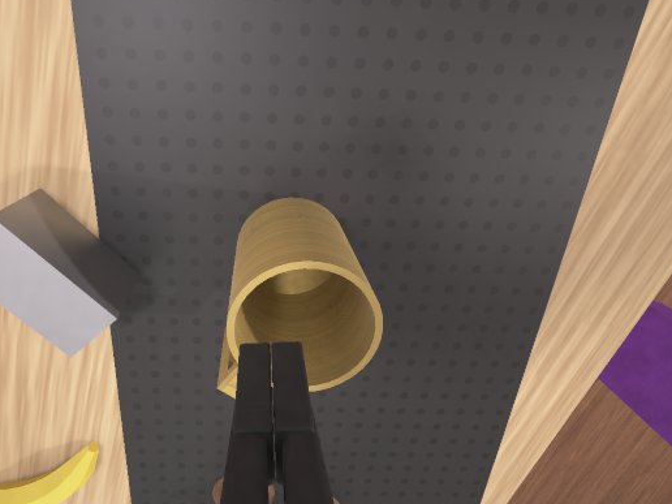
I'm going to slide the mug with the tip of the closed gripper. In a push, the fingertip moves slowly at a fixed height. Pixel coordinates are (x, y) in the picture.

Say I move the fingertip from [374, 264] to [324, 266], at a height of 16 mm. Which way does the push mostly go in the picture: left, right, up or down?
left

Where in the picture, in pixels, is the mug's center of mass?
[288, 284]

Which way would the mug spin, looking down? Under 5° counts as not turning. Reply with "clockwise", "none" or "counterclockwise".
none
